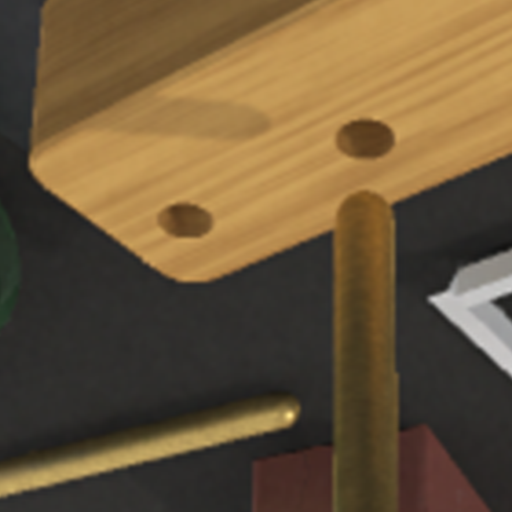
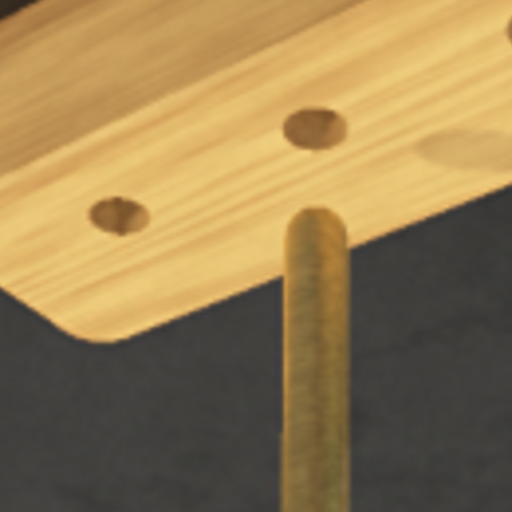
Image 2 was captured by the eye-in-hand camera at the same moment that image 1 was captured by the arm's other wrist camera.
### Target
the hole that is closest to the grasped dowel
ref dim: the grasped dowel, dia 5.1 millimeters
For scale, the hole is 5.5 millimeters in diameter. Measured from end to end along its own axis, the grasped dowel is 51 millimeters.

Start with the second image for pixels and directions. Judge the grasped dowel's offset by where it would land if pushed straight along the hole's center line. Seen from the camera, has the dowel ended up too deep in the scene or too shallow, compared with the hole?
Too deep
